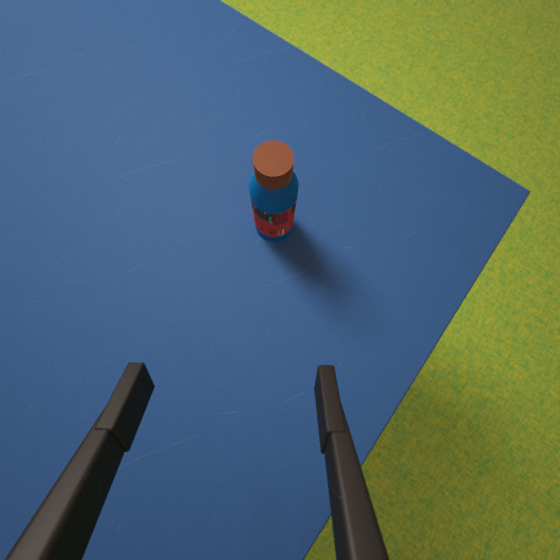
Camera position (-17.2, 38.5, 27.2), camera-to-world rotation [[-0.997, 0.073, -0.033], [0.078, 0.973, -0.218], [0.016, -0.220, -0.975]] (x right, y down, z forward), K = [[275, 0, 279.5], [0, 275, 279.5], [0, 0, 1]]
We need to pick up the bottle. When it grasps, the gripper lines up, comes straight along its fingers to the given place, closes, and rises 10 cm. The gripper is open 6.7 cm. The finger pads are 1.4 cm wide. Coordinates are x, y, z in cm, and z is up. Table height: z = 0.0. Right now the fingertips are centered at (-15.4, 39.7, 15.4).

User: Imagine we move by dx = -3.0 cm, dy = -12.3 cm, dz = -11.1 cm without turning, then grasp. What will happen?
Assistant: It's held firmly, and lifts cleanly.

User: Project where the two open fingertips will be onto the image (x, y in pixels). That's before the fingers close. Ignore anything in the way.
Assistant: (242, 213) and (317, 215)

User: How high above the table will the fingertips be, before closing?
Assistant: 4.3 cm
